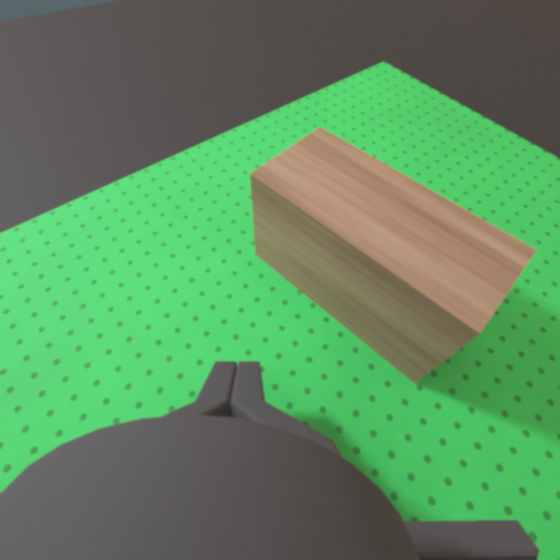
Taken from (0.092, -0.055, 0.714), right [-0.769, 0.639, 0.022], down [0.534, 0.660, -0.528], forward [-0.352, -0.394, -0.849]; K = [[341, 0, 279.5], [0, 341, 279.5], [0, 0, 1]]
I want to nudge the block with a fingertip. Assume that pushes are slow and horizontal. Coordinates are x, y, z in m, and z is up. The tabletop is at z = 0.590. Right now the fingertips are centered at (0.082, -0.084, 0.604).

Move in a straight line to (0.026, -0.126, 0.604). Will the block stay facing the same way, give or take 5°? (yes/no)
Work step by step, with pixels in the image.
The push goes from (237, 386) to (286, 223).
In the image, it goes mostly up.
The center of mass is at (366, 252). Projected to the push's height, it's at (360, 266).
The push's line passes left of the center of mass.
Pushing up, left of the center of mass, turns it clockwise.
Answer: no

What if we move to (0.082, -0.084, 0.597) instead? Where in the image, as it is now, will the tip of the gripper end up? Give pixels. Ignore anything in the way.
(239, 391)

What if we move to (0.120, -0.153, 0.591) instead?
(57, 319)

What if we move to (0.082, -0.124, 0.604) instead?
(173, 301)
